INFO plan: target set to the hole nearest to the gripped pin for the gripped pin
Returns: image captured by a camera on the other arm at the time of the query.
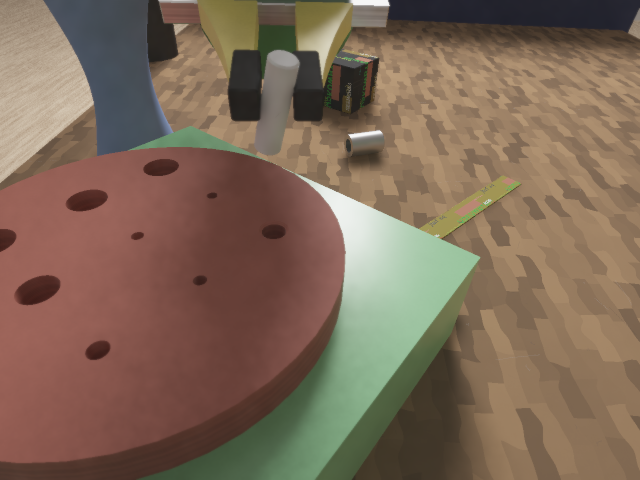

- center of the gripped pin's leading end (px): (267, 147)
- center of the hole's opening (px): (273, 229)
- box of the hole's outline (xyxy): [261, 222, 286, 237]
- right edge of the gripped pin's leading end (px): (279, 148)
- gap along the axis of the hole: 35 mm
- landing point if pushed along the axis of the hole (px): (271, 229)
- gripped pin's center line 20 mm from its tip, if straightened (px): (264, 86)

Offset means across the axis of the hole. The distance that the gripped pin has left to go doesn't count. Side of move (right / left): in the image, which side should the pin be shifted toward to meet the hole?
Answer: Right

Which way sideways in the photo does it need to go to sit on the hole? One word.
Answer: right

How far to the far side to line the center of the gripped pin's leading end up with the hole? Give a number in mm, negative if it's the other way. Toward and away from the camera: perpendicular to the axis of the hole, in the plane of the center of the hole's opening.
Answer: 0

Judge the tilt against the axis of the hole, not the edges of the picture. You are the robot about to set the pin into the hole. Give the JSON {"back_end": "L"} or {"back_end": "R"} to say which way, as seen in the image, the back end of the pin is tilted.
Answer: {"back_end": "R"}

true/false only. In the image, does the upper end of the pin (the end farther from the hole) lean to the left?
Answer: false

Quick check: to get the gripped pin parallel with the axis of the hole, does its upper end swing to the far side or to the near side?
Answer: far side

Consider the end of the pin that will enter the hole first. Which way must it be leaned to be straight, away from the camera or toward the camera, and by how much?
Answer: Toward the camera, 14°
